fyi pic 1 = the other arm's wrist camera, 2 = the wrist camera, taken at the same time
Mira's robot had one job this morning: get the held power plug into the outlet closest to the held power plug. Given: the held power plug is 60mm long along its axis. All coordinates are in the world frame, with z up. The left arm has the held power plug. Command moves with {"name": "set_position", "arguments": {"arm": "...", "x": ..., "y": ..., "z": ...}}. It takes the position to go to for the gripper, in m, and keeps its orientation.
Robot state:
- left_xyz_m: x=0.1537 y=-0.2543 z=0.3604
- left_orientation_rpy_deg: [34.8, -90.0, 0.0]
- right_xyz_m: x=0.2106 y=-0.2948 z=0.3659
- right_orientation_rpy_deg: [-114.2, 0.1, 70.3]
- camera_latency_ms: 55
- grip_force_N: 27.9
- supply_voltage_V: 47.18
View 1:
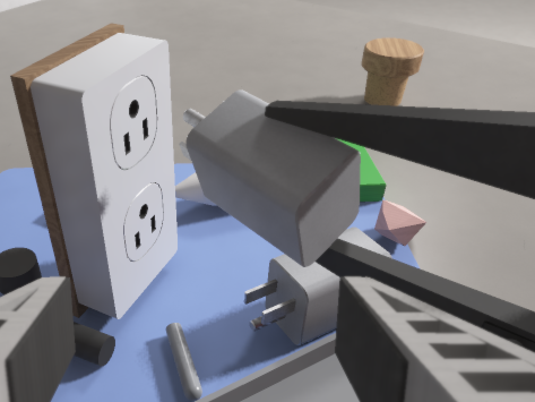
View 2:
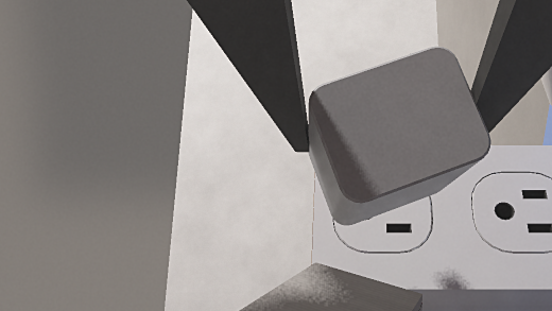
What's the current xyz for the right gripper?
x=0.2106 y=-0.2948 z=0.3659
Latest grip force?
27.9 N
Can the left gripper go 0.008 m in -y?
{"name": "set_position", "arguments": {"arm": "left", "x": 0.1537, "y": -0.2623, "z": 0.3604}}
